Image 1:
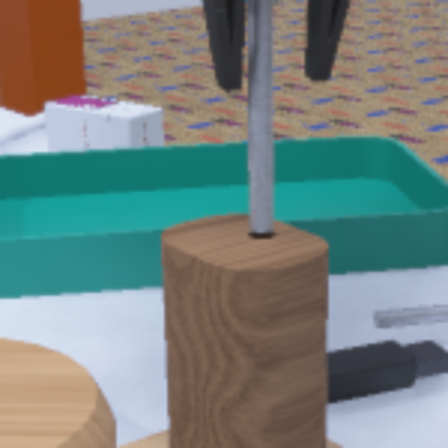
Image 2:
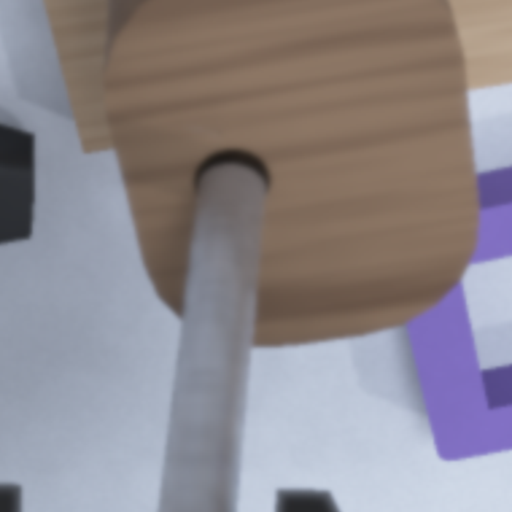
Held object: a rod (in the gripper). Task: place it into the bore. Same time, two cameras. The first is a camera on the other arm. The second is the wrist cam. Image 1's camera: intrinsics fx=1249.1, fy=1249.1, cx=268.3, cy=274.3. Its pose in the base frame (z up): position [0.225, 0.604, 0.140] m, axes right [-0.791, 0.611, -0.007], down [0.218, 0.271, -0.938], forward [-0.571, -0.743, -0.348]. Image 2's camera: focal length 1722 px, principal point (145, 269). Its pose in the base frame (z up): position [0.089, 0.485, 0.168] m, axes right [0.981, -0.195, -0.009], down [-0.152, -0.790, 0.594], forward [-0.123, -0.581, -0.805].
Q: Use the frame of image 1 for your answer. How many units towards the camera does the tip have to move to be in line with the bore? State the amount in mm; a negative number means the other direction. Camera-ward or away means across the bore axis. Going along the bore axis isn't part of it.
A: 0
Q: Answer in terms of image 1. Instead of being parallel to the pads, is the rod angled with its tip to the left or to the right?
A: left
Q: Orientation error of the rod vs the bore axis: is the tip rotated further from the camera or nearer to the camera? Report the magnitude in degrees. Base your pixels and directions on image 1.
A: nearer, 13 degrees
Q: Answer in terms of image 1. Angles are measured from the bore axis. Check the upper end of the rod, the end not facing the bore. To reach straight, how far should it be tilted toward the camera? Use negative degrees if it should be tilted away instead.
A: 13°
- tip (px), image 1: (261, 231)
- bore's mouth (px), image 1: (261, 234)
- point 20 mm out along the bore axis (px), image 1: (261, 138)
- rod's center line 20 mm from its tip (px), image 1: (260, 131)
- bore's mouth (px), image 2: (231, 181)
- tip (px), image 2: (232, 188)
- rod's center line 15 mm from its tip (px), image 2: (215, 341)
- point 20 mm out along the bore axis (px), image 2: (241, 347)
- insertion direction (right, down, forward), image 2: [0.01, -0.59, 0.80]
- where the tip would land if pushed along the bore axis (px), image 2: (231, 183)
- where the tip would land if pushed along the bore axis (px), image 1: (261, 234)
